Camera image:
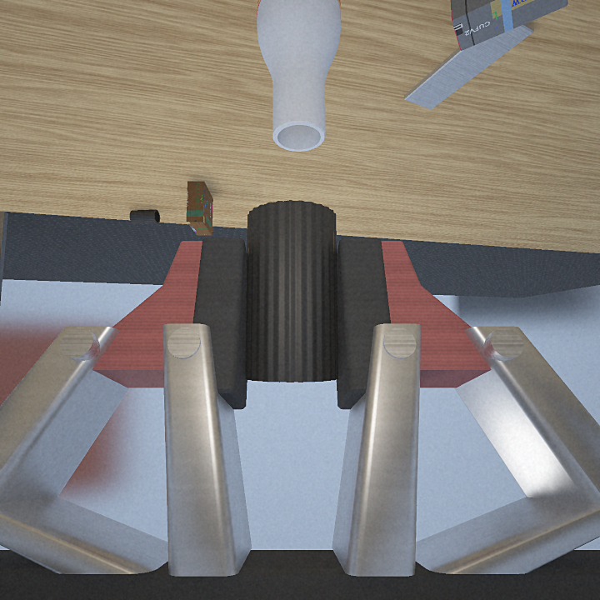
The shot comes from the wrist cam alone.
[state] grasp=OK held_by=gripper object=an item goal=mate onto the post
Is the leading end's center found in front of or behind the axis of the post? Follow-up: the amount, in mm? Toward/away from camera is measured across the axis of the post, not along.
In front, 9.6 mm
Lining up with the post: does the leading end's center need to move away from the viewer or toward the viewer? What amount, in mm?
Away, 9.6 mm
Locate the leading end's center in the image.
[291, 218]
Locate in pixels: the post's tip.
[299, 138]
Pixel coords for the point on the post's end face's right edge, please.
[325, 137]
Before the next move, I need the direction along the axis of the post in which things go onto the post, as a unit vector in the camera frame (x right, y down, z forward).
[0.00, -0.99, 0.11]
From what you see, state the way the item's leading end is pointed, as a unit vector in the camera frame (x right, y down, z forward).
[0.00, -0.99, 0.11]
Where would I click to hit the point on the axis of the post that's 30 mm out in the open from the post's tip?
[299, 274]
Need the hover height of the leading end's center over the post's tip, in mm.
21.4 mm
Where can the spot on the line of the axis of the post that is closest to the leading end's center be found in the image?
[299, 234]
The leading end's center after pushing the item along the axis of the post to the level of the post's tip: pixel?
[291, 109]
